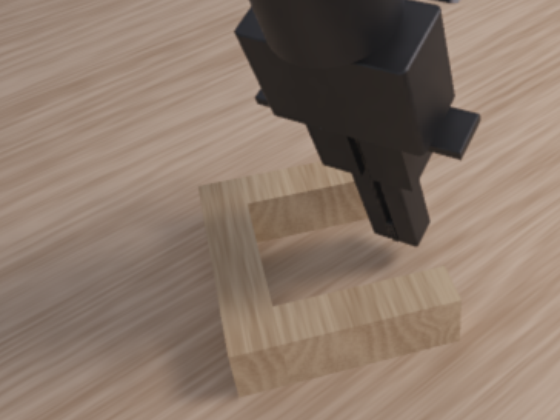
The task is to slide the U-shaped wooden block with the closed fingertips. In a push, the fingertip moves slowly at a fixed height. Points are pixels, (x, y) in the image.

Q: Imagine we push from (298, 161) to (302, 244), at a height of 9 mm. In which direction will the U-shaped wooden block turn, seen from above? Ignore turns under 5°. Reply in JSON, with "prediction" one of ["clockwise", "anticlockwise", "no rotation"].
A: {"prediction": "no rotation"}
